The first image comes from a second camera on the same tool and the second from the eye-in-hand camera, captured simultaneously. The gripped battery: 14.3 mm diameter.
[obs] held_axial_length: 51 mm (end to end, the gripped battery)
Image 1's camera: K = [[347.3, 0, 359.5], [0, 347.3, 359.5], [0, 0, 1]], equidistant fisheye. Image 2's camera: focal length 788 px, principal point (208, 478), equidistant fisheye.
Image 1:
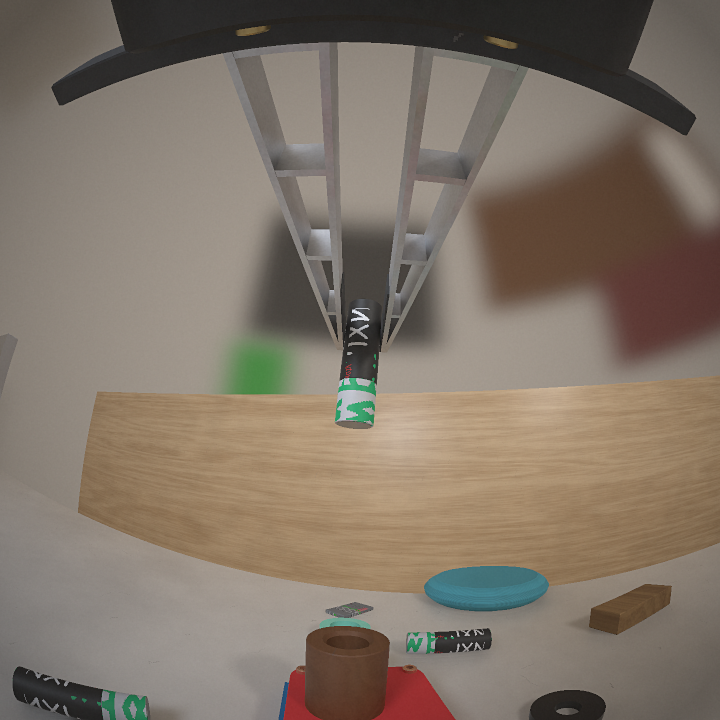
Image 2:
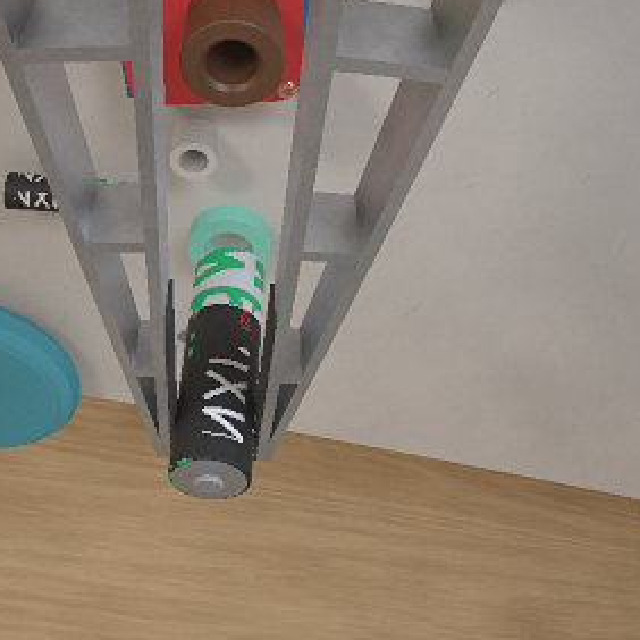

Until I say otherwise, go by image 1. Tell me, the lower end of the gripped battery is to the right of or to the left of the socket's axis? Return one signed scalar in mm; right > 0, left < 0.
-1.8

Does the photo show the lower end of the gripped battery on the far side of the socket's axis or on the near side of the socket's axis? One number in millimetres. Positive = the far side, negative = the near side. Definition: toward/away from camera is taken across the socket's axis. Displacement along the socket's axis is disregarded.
2.9

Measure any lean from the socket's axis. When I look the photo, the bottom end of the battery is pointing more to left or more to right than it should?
left

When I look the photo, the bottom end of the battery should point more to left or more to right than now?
right

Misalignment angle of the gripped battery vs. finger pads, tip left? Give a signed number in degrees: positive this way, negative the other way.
2
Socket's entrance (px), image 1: (348, 639)
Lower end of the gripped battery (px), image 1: (353, 425)
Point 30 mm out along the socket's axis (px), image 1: (352, 562)
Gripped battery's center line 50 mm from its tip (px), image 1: (365, 307)
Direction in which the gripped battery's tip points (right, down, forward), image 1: [-0.09, 0.92, -0.38]
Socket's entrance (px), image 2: (231, 65)
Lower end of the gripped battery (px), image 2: (230, 270)
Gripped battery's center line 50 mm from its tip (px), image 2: (209, 480)
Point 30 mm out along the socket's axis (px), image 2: (228, 124)
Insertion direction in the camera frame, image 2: [0.04, -0.86, 0.50]
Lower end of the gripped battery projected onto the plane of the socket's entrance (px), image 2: (237, 74)
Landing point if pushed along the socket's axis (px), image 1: (343, 636)
